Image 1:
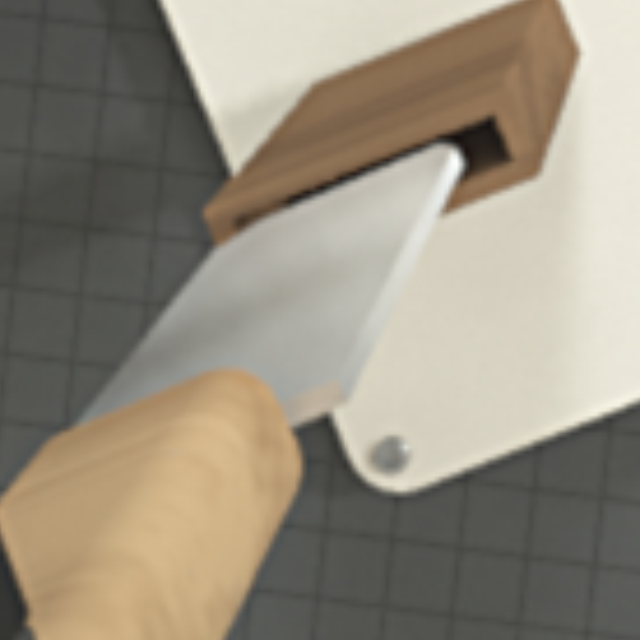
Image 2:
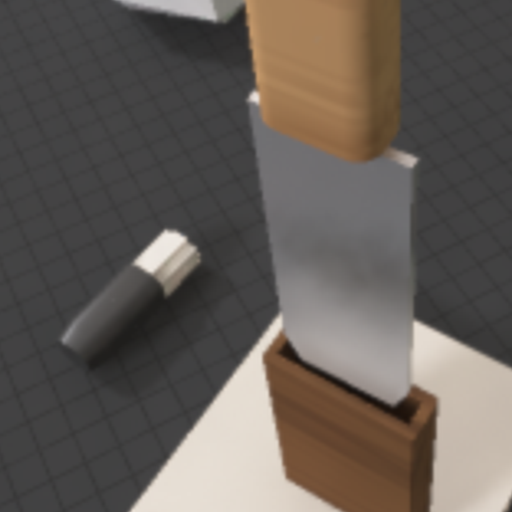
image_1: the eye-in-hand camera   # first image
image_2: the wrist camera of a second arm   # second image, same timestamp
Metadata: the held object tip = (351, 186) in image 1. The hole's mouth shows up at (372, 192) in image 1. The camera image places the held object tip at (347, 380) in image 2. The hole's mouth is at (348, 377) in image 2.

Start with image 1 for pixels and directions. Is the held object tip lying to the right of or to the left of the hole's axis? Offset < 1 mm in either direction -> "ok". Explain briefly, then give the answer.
Tip at (351, 186), hole at (372, 192)
Gap along the axis ≈ 2.7 mm
Pushed straight in, it lands at (356, 179)
Its miss has a component of 15.7 px to the left
Scale that way ≈ 9.43 px/mm
Offset = 15.7 / 9.43 = 1.7 mm
Answer: left
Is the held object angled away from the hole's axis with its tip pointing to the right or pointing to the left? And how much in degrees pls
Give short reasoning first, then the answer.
Tip at (351, 186)
50 mm back along its center line: (243, 354)
If it were straight, that would be at (243, 354)
The difference has a component of 0.0 px to the left
At about 12.18 px/mm, that's 0.0 / 12.18 = 0.0 mm
Its rear end leans asin(0.0 / 50) = 0° that way
Answer: 0°
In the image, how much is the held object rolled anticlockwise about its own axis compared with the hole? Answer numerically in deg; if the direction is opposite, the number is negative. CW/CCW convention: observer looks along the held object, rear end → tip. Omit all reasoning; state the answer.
1
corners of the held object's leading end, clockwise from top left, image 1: (261, 220), (439, 144), (442, 152), (264, 228)
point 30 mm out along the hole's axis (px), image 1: (317, 282)
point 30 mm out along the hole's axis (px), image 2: (343, 293)
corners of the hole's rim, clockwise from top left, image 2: (292, 333), (422, 402), (408, 424), (277, 353)
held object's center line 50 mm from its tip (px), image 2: (337, 224)
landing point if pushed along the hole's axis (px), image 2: (348, 386)
